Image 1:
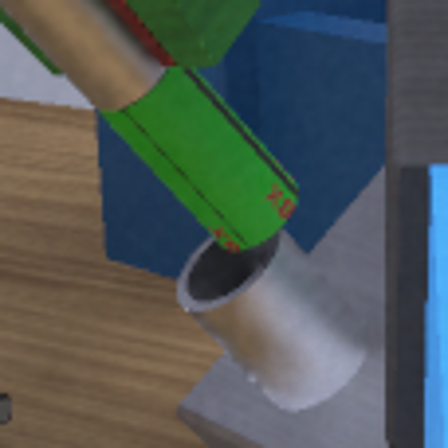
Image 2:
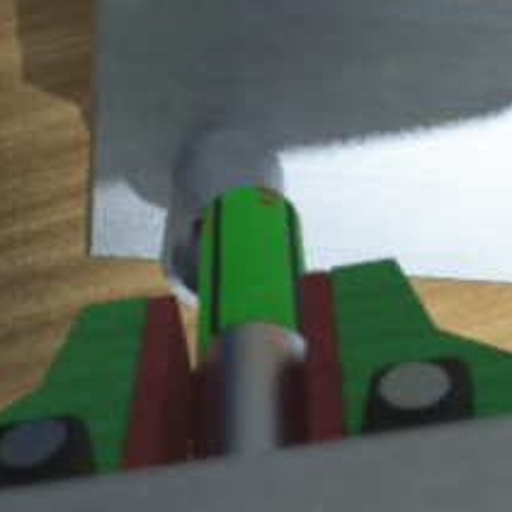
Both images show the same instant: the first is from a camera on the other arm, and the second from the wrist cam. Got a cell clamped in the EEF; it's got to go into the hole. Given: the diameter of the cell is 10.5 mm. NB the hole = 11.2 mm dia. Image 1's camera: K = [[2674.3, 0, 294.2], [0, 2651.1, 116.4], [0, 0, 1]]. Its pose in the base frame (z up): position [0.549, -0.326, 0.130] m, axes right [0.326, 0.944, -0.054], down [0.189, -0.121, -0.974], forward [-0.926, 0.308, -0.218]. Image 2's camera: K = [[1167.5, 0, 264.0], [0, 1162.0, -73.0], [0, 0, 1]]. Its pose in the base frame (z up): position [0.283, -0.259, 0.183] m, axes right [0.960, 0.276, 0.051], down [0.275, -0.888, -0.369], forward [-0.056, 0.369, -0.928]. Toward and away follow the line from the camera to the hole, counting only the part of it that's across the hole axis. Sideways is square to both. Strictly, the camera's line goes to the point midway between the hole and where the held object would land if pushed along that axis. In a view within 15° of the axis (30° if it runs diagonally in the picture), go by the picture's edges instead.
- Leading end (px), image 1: x=260, y=215
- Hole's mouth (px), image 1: x=228, y=262
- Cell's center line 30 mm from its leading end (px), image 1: x=92, y=30
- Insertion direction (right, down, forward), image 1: [0.57, 0.67, 0.48]
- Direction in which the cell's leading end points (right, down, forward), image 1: [0.56, 0.65, 0.51]
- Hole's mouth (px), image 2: x=223, y=258
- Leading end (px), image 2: x=251, y=227
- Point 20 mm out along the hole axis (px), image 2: x=217, y=379
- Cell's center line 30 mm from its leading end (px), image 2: x=257, y=428
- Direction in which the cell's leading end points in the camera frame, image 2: [-0.03, -0.30, 0.95]
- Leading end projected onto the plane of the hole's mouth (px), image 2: x=251, y=215
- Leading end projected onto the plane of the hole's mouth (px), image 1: x=272, y=229
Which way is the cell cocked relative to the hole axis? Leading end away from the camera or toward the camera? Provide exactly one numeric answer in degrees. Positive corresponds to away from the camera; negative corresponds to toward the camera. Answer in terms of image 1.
+1
